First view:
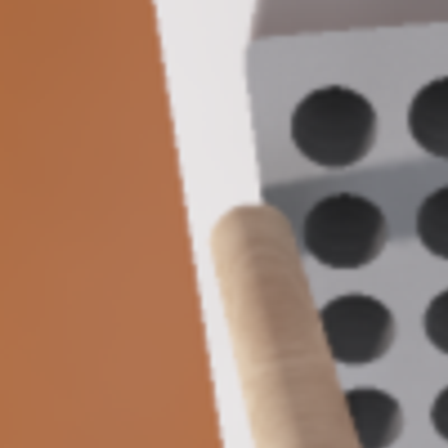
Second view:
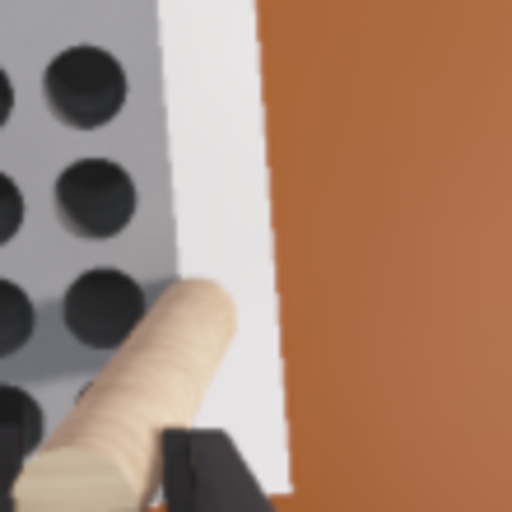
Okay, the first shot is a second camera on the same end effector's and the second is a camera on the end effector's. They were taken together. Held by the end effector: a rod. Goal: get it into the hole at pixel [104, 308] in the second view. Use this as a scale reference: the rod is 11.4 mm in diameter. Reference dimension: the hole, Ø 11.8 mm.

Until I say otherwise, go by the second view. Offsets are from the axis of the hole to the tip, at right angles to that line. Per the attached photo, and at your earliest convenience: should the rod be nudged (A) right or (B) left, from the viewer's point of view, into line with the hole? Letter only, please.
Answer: B
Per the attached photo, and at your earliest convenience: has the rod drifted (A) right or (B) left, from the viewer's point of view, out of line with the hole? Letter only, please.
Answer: A
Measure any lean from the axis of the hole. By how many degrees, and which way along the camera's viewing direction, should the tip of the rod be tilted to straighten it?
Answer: 6° toward the camera
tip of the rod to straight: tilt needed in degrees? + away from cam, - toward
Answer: -6°
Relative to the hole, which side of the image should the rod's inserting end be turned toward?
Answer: Left
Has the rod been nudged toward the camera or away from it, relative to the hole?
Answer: Away from it
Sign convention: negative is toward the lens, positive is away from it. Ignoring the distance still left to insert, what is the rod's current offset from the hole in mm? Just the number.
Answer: 2
